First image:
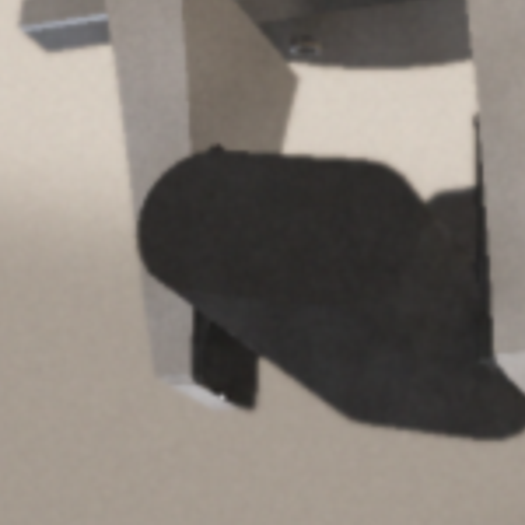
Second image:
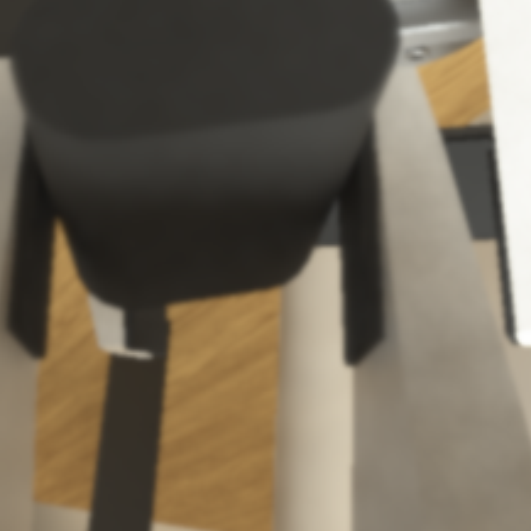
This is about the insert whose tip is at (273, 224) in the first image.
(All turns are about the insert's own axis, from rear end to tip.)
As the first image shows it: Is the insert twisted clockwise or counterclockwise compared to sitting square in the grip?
clockwise
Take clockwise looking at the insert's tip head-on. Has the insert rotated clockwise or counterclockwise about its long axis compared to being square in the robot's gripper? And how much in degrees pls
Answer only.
clockwise, 10 degrees
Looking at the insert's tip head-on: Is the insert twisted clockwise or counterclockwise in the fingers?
clockwise
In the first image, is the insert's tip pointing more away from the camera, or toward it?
toward
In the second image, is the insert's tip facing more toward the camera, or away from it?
away
